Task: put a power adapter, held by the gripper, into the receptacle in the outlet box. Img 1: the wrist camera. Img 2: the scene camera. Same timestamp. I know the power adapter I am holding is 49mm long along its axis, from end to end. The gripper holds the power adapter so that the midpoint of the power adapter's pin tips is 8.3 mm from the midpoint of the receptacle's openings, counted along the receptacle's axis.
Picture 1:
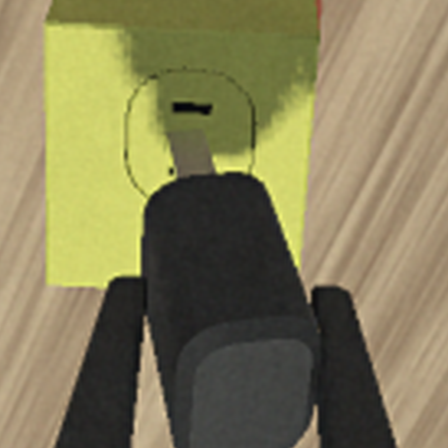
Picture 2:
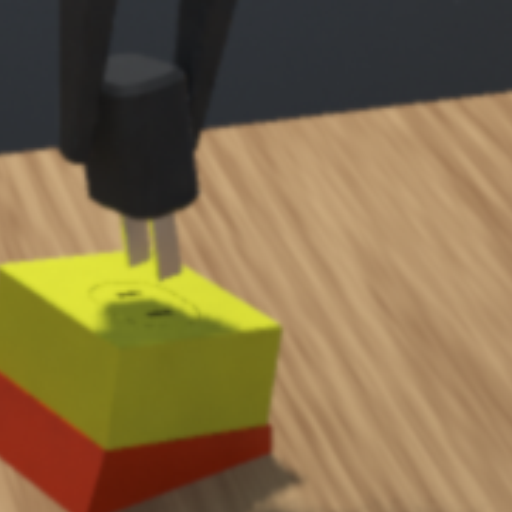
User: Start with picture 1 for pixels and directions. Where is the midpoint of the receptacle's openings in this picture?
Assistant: x=190, y=140

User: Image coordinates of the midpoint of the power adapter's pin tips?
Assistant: x=181, y=162

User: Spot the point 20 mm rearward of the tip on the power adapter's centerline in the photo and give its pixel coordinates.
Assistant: x=205, y=247

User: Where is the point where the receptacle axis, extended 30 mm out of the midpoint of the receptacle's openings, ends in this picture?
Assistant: x=182, y=247

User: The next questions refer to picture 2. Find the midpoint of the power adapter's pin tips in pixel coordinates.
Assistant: x=154, y=271

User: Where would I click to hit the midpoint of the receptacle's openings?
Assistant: x=144, y=303

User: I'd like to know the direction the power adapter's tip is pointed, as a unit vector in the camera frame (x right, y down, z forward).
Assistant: [0.14, 0.91, 0.39]

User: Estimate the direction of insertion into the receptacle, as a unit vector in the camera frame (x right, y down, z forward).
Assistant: [-0.12, 0.92, 0.37]

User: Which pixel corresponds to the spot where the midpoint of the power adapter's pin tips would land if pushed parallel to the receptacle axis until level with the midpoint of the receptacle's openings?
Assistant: x=150, y=304

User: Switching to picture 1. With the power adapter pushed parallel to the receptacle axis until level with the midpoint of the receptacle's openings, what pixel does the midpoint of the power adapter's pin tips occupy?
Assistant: x=183, y=136

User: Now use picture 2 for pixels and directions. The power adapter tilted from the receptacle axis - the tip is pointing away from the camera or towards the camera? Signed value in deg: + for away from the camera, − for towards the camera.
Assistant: 3

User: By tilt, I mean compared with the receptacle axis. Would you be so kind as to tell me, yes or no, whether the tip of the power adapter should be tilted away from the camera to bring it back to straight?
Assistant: No

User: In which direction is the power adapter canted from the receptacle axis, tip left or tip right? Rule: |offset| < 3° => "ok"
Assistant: Right

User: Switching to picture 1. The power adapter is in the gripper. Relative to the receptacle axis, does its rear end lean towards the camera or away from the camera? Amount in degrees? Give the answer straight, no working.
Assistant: Away, 7°

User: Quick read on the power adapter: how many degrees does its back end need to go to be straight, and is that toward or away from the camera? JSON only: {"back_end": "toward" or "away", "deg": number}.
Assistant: {"back_end": "toward", "deg": 7}
